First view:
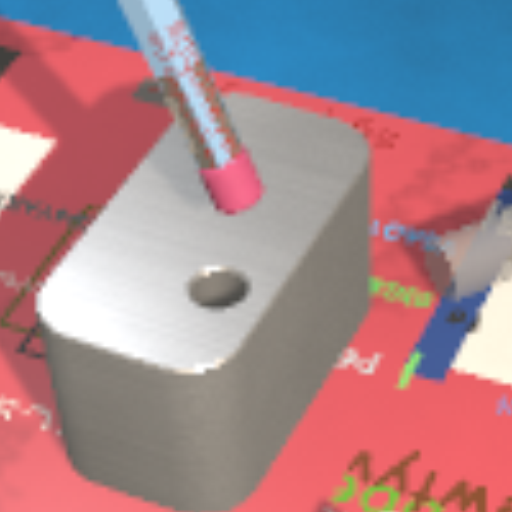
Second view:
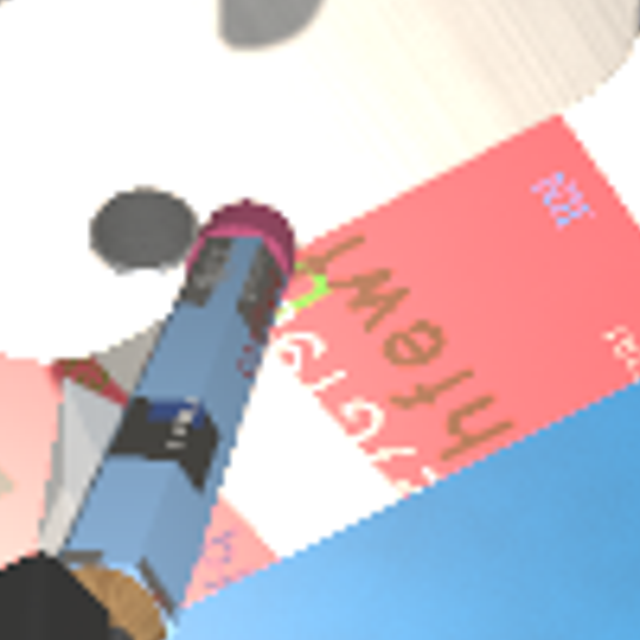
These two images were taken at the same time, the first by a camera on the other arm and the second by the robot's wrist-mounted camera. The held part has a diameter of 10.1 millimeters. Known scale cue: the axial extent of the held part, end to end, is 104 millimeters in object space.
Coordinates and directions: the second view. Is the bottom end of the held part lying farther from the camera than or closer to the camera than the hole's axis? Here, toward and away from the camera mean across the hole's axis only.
closer

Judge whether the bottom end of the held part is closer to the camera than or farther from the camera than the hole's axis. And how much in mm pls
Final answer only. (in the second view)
6.1 mm closer

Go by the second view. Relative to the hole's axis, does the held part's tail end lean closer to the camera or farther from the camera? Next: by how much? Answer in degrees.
19° closer

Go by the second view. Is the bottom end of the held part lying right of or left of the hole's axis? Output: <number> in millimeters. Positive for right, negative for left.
10.6

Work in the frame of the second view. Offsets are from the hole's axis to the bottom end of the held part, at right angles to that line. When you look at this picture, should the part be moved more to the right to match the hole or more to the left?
left

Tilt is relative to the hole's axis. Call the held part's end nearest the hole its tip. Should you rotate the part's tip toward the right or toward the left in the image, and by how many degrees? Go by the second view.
Toward the left, 10°

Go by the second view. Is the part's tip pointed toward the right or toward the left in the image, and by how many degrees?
Toward the right, 10°
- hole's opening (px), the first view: (218, 287)
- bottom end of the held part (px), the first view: (241, 201)
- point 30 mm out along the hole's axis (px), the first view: (205, 160)
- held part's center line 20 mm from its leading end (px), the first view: (199, 110)
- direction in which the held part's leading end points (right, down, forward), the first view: [0.33, 0.67, 0.66]
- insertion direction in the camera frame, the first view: [-0.01, 0.59, 0.80]
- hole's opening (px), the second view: (144, 233)
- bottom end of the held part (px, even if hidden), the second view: (249, 244)
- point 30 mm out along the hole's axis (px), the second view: (153, 422)
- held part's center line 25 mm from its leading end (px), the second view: (214, 333)
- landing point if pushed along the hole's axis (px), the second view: (242, 178)
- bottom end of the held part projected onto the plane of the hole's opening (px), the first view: (245, 247)

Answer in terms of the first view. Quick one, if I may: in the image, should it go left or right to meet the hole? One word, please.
left

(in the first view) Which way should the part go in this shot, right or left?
It should go left.
